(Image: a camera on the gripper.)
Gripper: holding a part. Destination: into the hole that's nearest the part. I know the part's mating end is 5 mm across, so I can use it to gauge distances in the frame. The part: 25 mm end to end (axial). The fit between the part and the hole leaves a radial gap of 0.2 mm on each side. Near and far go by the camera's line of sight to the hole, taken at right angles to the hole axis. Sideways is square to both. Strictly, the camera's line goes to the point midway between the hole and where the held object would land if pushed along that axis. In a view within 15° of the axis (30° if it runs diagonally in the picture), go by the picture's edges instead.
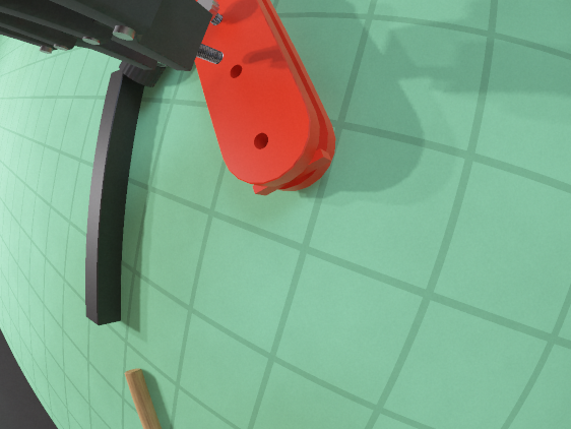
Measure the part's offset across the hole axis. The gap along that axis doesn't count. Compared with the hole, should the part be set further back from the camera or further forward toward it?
Further forward
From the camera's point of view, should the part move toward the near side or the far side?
Toward the near side.
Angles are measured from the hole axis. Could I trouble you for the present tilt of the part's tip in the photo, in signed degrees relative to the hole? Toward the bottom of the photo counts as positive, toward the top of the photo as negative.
-7°
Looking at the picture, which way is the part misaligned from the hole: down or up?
Up
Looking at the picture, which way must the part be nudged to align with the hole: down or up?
Down
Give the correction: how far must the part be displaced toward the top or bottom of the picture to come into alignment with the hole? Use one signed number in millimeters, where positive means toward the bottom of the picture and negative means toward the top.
+1 mm
